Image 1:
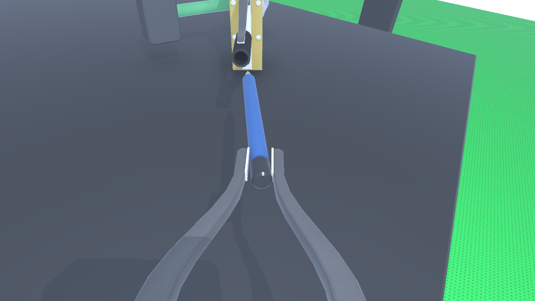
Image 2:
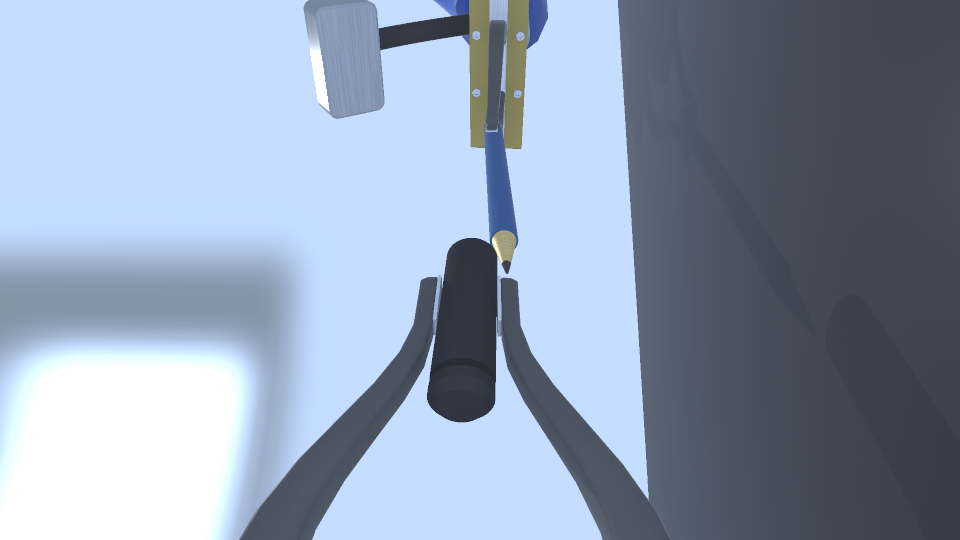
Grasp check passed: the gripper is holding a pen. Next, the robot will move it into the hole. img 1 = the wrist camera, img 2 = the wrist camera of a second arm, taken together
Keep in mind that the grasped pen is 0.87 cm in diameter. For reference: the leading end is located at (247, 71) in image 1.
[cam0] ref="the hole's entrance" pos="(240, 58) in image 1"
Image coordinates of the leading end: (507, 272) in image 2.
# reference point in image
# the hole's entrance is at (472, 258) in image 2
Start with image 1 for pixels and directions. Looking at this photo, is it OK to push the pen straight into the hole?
Not yet. Swing the pen's back end 4° left and 3° to the far side, pivoting on its leading end. Move the pen 6 mm left and 9 mm to the near side. Then push it straight in.

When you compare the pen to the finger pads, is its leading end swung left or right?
left
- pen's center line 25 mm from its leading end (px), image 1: (249, 83)
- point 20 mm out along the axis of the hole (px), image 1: (239, 68)
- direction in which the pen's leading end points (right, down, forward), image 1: [-0.11, -0.55, 0.83]
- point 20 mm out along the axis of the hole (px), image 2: (475, 219)
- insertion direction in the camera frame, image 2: [-0.03, 0.58, -0.81]
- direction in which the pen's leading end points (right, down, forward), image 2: [0.02, 0.51, -0.86]
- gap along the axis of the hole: 0 mm
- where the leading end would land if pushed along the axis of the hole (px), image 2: (507, 272)
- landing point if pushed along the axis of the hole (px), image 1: (247, 70)

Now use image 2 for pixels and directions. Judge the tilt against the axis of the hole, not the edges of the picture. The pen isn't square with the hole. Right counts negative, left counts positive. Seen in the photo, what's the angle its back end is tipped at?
2°

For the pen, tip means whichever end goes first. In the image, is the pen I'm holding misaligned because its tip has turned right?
Yes
